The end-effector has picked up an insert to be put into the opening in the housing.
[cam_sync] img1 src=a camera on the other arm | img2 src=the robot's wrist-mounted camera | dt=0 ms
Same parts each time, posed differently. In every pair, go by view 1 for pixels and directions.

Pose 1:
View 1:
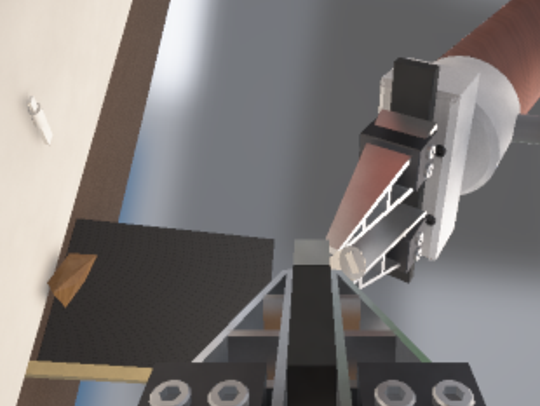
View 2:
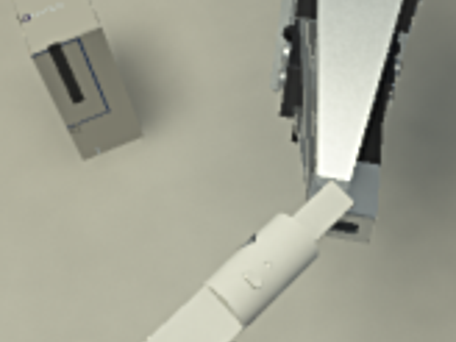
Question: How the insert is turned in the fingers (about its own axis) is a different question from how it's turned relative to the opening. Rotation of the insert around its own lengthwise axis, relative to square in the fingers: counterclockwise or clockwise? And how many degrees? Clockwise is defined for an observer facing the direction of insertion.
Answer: Clockwise, 17°
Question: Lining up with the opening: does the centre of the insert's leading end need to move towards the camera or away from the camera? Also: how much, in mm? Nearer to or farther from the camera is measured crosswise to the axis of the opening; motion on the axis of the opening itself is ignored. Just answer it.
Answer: Towards, 2.5 mm
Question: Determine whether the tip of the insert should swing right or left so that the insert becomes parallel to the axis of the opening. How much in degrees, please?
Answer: Left, 7°
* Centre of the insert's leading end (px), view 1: (359, 260)
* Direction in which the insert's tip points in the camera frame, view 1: [0.07, -0.30, -0.95]

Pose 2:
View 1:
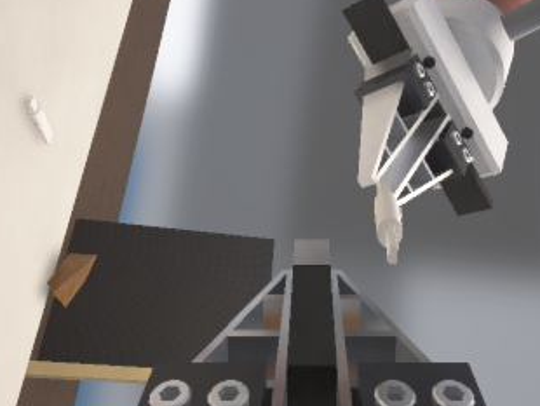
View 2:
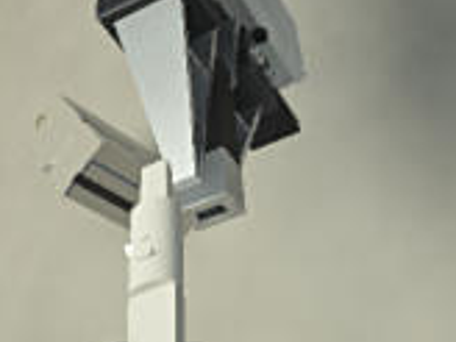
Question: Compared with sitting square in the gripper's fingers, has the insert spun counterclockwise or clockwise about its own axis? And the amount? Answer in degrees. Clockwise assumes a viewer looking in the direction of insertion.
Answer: Counterclockwise, 31°
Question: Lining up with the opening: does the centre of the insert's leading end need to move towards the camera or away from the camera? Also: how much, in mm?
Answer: Towards, 3.7 mm
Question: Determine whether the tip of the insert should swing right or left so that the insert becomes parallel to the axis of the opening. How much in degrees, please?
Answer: Right, 4°
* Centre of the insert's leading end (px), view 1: (393, 255)
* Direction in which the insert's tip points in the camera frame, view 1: [-0.07, 0.30, -0.95]

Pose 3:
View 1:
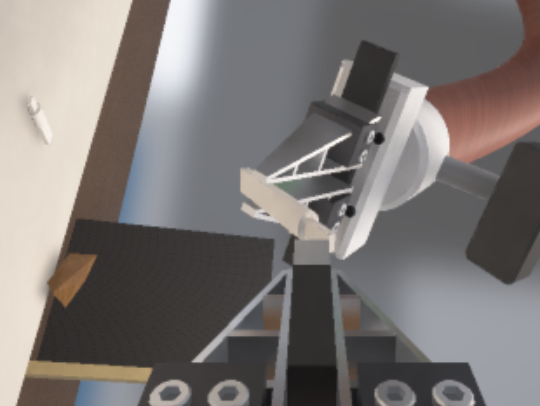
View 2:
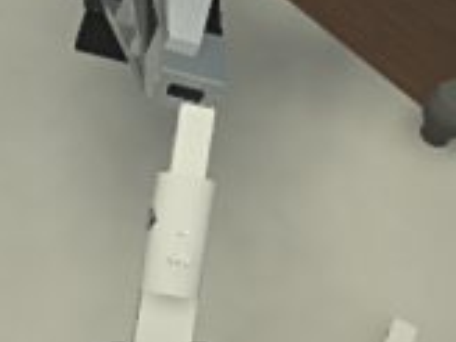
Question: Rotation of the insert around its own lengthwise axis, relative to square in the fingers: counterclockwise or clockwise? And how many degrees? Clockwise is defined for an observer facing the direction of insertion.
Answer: Clockwise, 11°
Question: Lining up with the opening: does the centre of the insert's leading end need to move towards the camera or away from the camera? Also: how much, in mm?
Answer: Towards, 0.2 mm
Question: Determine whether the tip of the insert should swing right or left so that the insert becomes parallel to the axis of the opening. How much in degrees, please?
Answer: Left, 33°
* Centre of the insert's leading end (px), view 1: (331, 243)
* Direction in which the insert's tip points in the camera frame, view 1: [0.54, 0.24, -0.81]

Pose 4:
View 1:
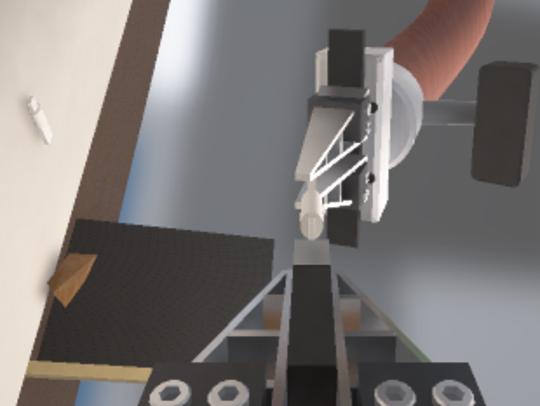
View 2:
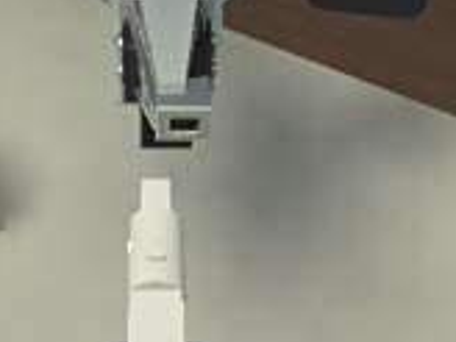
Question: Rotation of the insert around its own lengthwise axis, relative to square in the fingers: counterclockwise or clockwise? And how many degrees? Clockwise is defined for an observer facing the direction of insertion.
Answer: 0°
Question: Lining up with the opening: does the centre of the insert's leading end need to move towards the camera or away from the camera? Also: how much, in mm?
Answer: Towards, 5.9 mm
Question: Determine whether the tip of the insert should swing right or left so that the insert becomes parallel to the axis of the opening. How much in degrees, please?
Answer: 0°
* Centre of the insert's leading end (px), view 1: (311, 243)
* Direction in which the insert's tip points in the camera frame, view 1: [0.00, 0.26, -0.96]

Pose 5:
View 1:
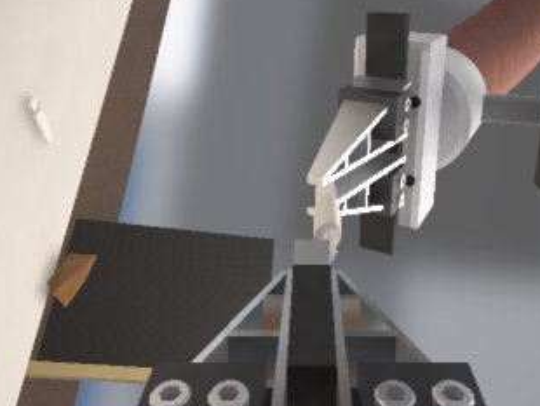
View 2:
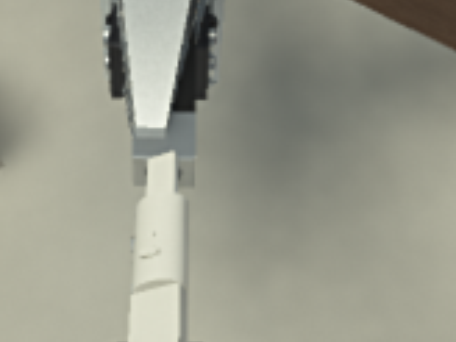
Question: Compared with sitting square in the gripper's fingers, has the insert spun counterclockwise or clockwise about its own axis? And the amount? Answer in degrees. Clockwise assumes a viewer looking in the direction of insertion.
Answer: Counterclockwise, 26°
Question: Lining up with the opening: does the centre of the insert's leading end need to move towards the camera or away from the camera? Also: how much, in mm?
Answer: Towards, 0.1 mm
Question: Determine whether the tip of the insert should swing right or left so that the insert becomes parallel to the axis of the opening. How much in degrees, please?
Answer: 0°
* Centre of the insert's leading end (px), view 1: (328, 259)
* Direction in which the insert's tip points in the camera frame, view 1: [0.00, 0.28, -0.96]
